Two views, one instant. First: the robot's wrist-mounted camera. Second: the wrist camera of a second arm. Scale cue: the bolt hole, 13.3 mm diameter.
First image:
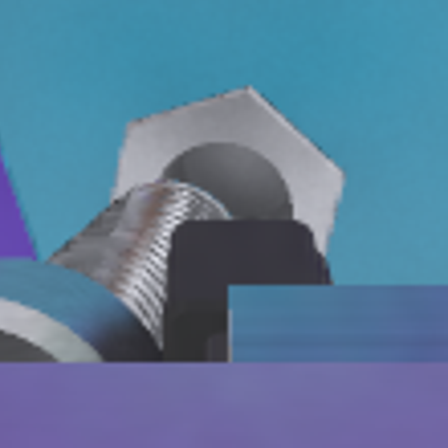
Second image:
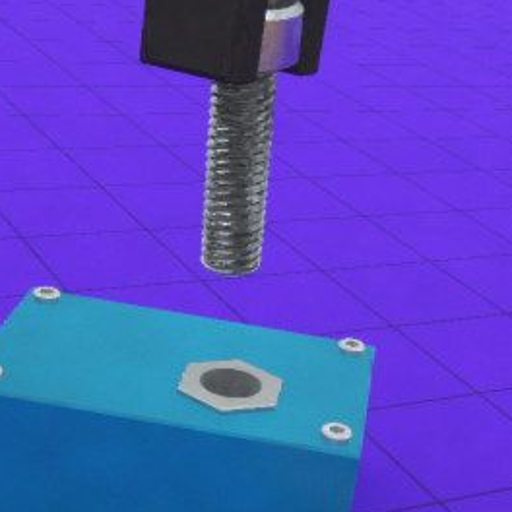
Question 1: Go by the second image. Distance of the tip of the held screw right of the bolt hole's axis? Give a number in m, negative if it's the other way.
-0.0029

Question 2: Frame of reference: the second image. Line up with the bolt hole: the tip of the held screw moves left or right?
Right

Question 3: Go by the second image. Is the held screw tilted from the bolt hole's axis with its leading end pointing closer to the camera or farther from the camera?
Farther
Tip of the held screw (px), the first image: [171, 252]
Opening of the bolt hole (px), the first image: [221, 212]
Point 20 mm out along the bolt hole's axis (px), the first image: [199, 264]
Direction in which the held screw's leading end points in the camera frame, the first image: [0.20, -0.25, 0.95]
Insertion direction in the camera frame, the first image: [0.10, -0.25, 0.96]
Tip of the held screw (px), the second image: [230, 263]
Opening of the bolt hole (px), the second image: [230, 382]
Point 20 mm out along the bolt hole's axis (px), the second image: [241, 293]
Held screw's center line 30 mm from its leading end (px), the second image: [241, 110]
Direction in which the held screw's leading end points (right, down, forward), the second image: [-0.08, 0.76, 0.65]
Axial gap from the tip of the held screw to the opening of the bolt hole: 0.0260 m
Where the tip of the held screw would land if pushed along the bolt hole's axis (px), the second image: [217, 382]
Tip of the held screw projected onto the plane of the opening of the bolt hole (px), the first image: [203, 186]
